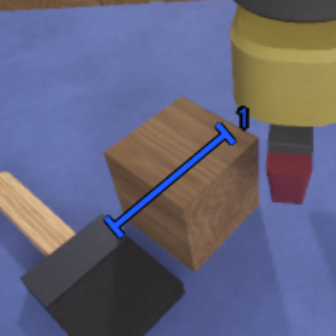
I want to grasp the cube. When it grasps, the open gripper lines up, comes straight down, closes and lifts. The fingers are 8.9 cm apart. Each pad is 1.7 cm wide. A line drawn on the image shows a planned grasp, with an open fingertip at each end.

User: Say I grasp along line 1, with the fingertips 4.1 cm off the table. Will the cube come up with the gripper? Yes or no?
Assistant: Yes
